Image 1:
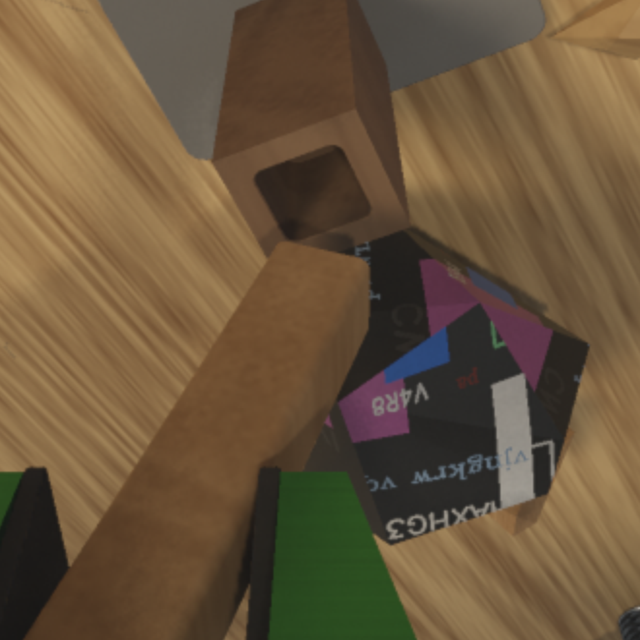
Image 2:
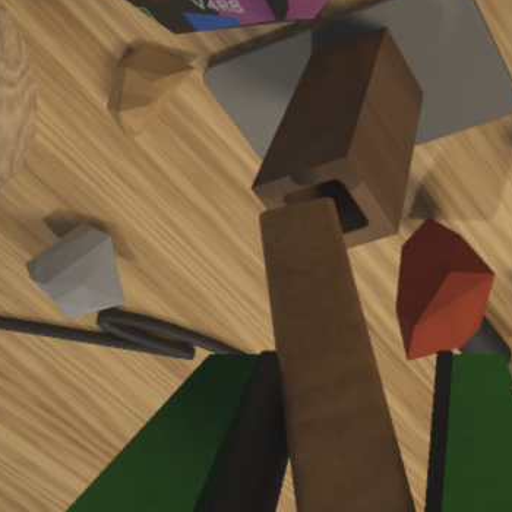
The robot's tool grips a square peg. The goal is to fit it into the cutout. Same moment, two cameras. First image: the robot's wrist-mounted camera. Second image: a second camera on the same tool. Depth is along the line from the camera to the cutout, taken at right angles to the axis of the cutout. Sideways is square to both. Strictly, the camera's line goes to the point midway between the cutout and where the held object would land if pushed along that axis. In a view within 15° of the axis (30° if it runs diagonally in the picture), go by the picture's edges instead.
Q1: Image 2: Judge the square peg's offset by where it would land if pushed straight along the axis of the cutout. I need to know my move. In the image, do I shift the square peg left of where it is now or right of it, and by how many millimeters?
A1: Right of it, 2.9 mm
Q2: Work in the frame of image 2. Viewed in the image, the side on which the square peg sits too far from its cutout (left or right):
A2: Left
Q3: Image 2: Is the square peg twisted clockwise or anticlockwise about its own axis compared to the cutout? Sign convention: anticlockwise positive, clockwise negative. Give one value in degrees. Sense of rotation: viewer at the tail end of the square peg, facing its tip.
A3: -23
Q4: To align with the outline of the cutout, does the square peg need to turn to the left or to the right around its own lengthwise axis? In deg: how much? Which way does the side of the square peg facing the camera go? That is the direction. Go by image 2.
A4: Left, 23 deg
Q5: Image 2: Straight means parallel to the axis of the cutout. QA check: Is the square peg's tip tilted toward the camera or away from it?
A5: The tip is tilted 9° away from the camera.
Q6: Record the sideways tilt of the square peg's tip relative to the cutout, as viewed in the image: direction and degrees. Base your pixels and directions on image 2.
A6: Left, 19°
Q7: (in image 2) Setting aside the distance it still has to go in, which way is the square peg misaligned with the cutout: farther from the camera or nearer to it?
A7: Nearer
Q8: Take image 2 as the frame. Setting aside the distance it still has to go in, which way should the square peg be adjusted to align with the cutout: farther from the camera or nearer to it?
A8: Farther
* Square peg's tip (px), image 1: (322, 287)
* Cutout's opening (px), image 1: (313, 195)
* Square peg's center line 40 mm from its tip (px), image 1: (159, 584)
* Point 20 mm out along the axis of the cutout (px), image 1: (314, 302)
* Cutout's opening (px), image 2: (325, 211)
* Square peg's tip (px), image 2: (300, 231)
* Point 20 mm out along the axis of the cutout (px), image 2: (297, 301)
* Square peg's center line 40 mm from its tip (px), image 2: (345, 457)
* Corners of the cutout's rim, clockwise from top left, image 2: (279, 197), (338, 177), (371, 225), (313, 243)
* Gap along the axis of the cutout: 10.9 mm
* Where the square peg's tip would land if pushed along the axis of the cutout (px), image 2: (316, 186)
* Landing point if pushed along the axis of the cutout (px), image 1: (321, 232)
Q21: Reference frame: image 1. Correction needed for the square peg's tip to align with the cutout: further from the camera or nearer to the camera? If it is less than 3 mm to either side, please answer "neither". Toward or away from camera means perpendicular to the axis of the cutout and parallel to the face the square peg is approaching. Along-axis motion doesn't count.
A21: Nearer
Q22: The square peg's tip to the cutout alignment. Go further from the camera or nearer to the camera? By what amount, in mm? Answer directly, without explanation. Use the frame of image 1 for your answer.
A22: Nearer, 5.7 mm
